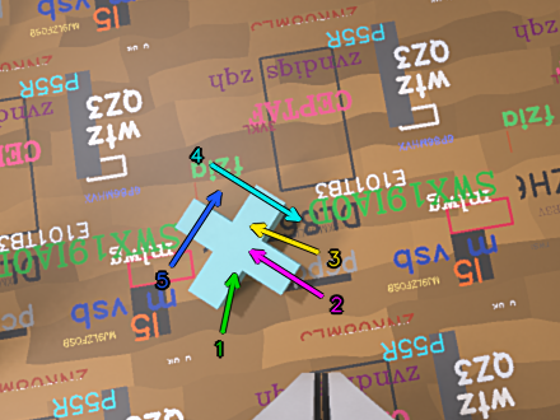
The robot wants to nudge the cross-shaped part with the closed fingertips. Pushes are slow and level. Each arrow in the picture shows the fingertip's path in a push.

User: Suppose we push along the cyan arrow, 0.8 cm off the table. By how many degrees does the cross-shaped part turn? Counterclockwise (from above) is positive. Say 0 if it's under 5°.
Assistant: -47
